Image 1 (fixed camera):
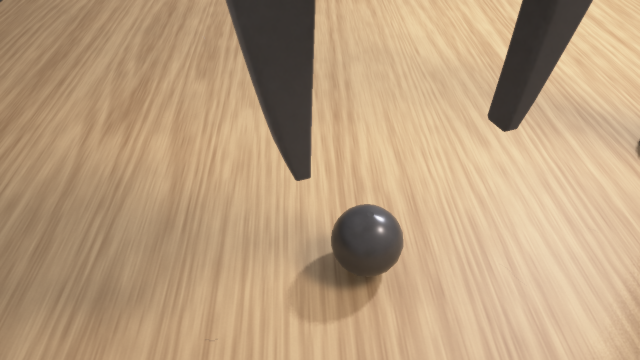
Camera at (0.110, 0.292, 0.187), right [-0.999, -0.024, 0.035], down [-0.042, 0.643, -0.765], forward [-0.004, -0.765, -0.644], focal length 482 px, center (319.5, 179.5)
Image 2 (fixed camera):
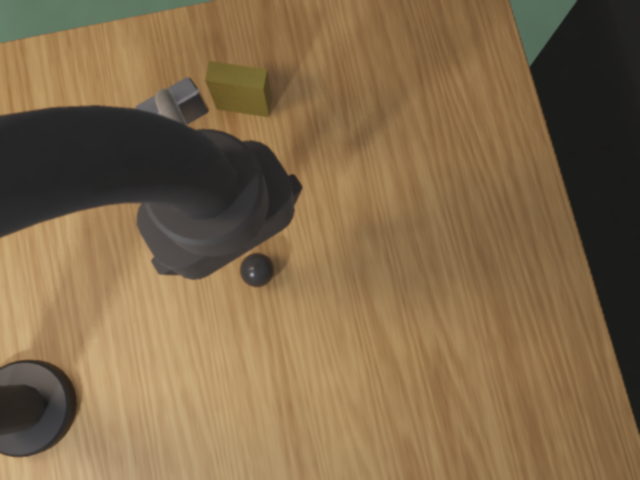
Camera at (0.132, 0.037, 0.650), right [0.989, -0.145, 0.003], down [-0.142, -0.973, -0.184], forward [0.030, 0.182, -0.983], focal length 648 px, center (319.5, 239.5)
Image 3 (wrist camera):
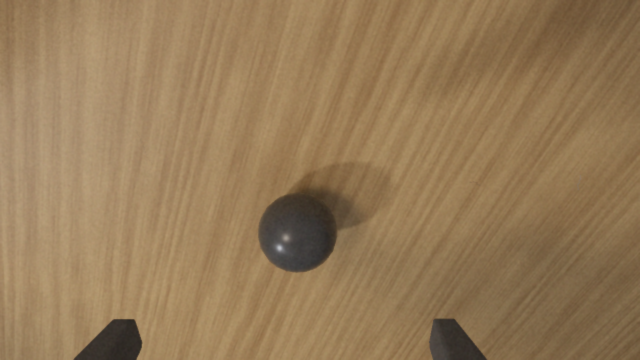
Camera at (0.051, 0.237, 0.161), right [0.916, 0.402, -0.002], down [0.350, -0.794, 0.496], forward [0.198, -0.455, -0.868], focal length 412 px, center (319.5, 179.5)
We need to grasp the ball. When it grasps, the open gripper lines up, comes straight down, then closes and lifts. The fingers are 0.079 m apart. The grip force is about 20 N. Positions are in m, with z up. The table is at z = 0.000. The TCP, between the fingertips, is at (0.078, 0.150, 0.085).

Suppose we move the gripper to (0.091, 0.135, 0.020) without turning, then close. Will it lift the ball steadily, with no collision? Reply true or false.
true

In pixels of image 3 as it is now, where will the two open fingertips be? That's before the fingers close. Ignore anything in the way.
(220, 237) and (403, 237)

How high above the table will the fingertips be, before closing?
0.020 m
